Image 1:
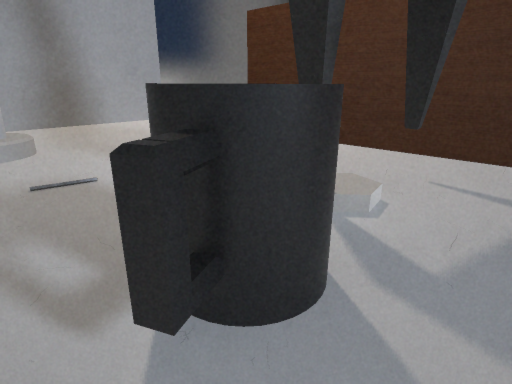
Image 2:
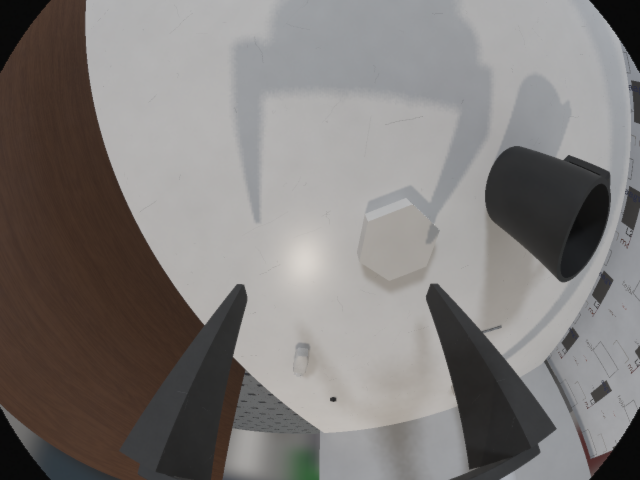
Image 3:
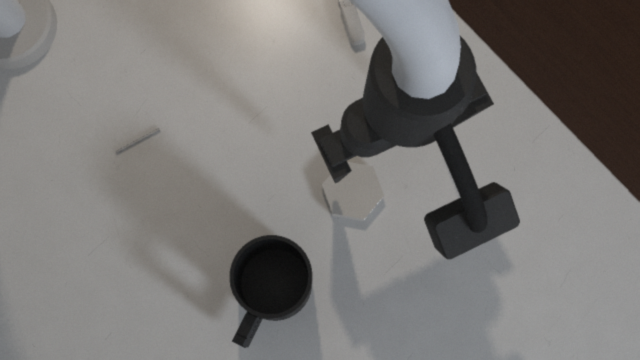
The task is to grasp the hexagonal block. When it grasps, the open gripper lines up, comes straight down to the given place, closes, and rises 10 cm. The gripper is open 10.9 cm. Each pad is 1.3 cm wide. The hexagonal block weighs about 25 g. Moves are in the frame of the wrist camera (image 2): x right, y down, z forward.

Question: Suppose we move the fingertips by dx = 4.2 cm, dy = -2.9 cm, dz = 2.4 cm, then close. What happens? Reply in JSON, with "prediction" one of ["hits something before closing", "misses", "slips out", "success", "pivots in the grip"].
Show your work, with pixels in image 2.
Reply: Open fingertips: (318, 240) and (461, 241)
Their height above the table: 0.5 cm
Way in: clear.
The fingers overlap it by 0.7 cm from their tips.
Width at the pads: 5.2 cm
Once gripped, the pads press on it about 5° from head-on.
Weight: about 25 g
Center of mass: (397, 241), 0.0 cm horizontally from the middle of where it's gripped
The pads can hold that.
Answer: {"prediction": "success"}
